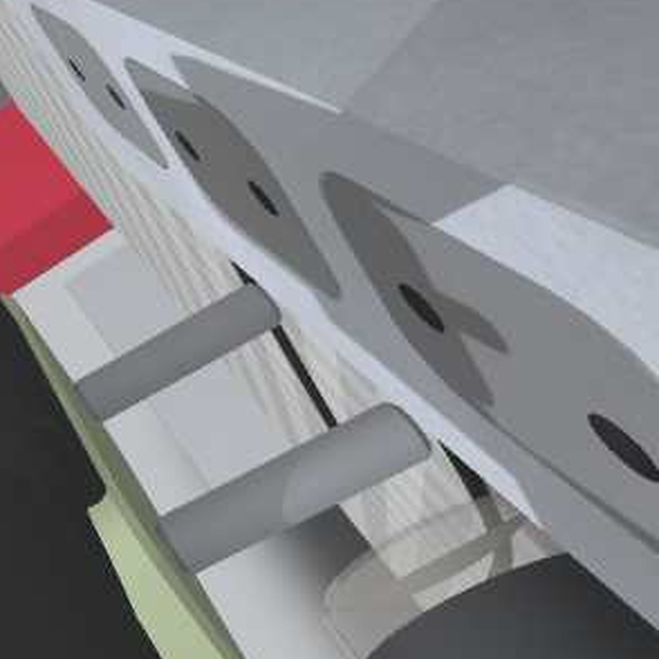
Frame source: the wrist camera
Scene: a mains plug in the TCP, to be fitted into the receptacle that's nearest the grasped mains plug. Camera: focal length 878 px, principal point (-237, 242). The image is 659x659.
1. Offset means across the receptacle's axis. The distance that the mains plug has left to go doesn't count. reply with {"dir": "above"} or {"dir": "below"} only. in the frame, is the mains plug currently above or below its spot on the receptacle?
{"dir": "above"}
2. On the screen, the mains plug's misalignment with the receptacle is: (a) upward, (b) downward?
(a) upward
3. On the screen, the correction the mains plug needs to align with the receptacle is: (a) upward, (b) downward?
(b) downward
